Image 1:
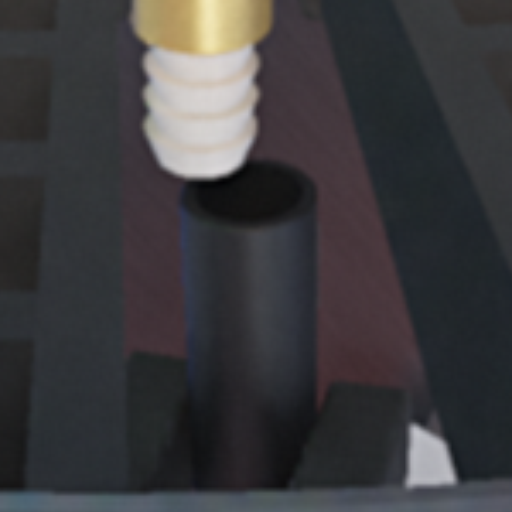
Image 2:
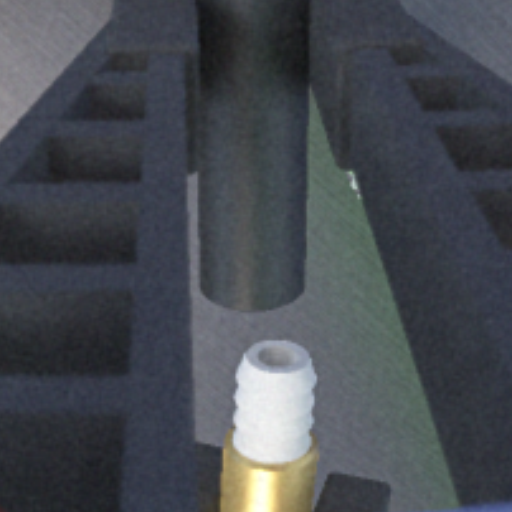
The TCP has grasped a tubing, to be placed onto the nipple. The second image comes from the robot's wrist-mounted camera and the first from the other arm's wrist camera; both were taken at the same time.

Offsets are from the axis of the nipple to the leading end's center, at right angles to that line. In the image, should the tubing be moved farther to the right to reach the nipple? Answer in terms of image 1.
No

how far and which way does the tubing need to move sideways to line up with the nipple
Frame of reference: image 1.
4.7 mm left

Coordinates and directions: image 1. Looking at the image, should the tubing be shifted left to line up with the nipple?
Yes

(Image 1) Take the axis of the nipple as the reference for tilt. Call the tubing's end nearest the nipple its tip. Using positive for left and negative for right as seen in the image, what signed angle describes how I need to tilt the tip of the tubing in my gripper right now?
-3°

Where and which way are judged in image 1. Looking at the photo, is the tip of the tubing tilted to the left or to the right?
To the left.

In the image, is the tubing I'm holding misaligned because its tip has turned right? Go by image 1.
No

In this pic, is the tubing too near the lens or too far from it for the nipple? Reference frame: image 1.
Too far

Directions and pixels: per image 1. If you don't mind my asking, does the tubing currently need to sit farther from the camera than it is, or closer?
closer

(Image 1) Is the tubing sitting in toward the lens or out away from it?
out
